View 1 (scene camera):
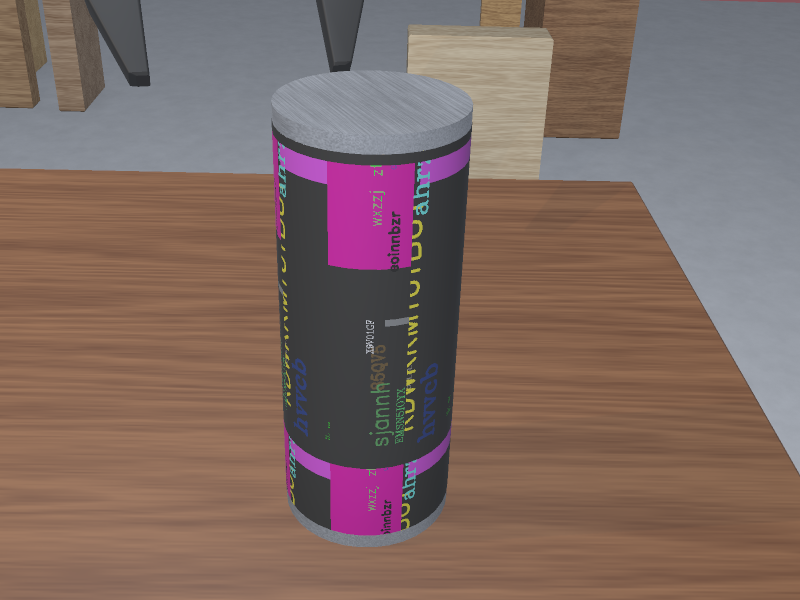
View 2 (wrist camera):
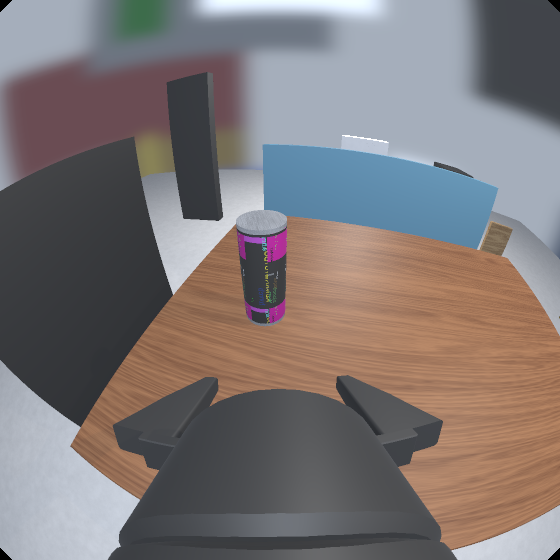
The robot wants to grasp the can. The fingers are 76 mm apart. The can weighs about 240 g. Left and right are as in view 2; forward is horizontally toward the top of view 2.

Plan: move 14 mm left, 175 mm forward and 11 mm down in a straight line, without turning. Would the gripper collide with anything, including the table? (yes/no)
no
